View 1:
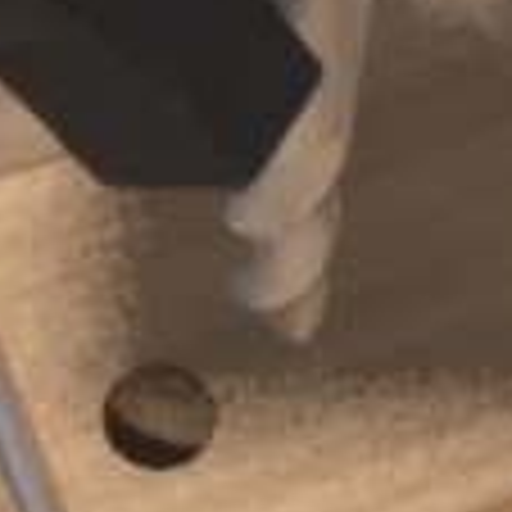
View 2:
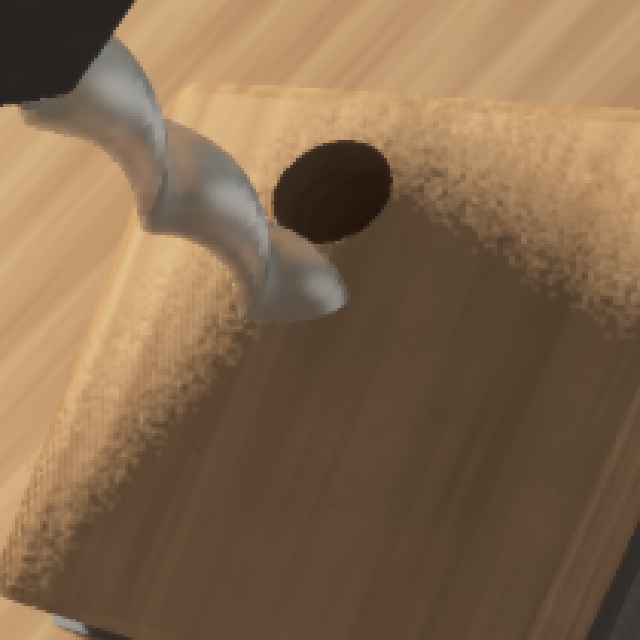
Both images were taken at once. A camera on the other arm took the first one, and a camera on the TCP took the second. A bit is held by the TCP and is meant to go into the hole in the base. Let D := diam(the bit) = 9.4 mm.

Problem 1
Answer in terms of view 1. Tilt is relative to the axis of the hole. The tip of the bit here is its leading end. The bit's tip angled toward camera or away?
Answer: away

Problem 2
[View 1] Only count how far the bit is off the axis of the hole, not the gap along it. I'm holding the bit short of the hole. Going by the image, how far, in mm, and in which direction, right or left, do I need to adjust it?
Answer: 10 mm, left

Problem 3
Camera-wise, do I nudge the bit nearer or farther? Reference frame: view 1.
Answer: nearer

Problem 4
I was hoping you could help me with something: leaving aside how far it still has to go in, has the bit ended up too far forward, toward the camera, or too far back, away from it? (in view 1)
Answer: back

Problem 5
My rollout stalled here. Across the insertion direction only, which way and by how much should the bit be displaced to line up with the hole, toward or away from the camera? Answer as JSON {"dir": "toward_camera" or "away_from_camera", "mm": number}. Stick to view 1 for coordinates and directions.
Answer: {"dir": "toward_camera", "mm": 10}

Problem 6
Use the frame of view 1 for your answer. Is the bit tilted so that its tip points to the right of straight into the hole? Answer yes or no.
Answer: yes

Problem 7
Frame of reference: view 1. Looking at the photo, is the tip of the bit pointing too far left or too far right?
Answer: It's pointing too far right.

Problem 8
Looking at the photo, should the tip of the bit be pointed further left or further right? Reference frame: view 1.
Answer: It should be pointed further left.
